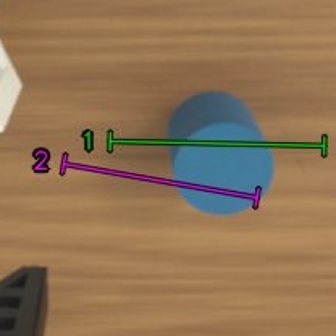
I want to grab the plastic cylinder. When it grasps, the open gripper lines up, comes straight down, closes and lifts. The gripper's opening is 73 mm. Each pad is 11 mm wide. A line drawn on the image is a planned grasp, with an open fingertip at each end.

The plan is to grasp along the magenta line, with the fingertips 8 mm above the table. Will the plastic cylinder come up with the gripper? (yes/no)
no
